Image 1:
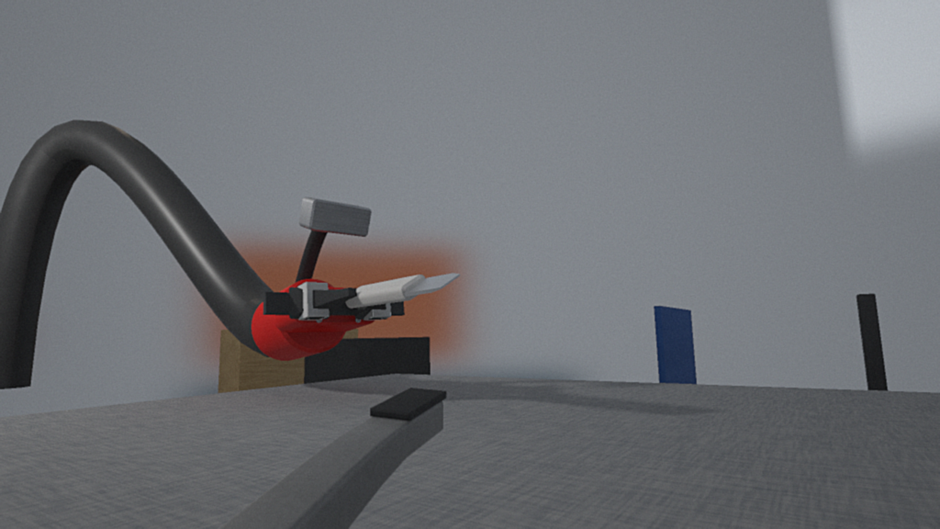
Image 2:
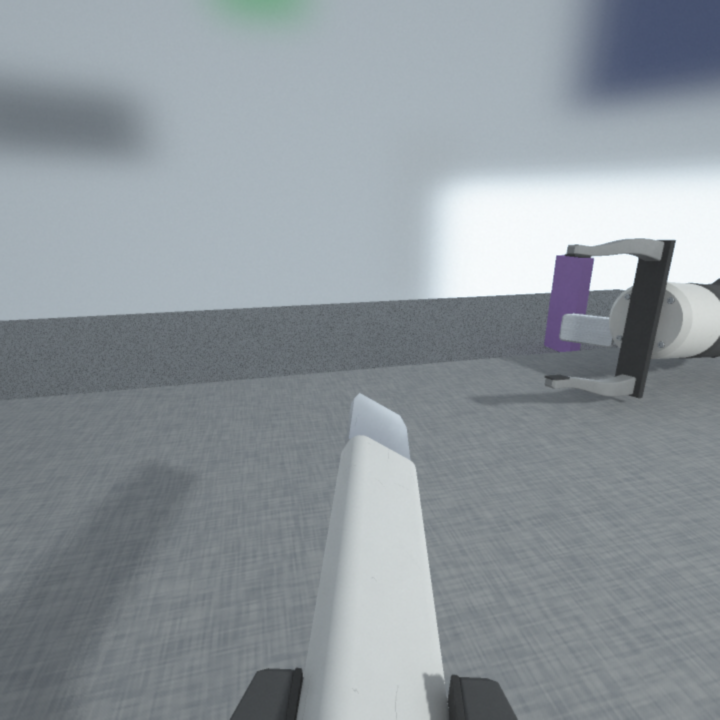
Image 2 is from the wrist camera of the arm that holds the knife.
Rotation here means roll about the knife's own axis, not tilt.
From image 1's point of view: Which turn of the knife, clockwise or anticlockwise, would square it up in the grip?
Clockwise

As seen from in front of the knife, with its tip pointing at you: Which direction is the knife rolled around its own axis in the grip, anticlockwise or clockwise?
Anticlockwise

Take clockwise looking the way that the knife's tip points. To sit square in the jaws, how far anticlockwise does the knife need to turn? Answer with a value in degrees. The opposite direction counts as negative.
+31

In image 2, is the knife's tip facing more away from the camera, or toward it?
Away
